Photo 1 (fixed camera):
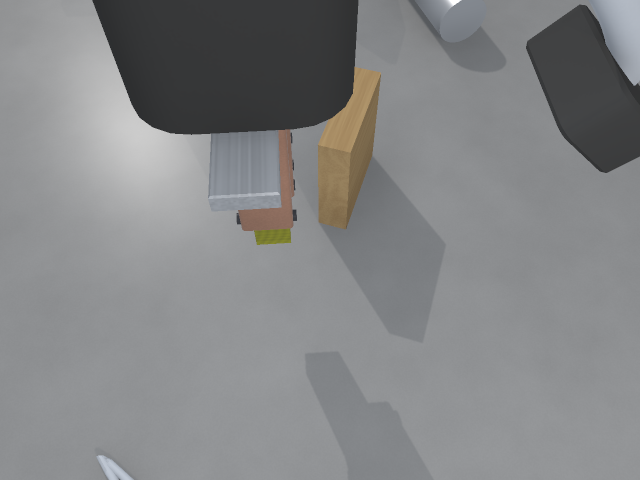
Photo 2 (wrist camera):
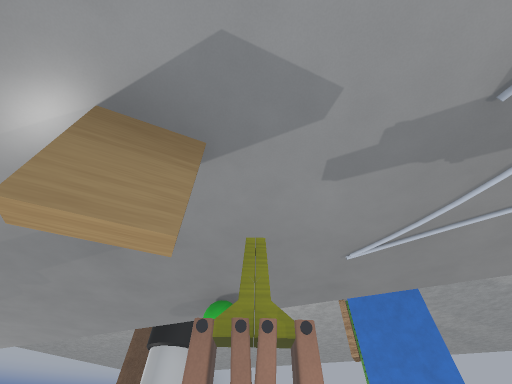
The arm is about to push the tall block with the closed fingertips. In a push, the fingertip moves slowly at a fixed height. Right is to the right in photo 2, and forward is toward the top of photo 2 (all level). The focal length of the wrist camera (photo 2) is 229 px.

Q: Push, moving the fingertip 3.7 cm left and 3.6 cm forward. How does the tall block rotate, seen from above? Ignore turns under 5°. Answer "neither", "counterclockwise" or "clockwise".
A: counterclockwise

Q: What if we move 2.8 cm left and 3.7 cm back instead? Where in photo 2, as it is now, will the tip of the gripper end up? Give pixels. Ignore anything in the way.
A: (213, 276)

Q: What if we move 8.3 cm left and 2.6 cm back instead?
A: (125, 266)

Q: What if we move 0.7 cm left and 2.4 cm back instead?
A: (244, 267)

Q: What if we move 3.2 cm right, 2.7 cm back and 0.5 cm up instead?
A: (307, 278)

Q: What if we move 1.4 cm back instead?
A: (255, 258)

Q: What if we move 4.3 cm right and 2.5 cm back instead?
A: (324, 268)

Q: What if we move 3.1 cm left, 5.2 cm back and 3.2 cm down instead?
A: (218, 247)
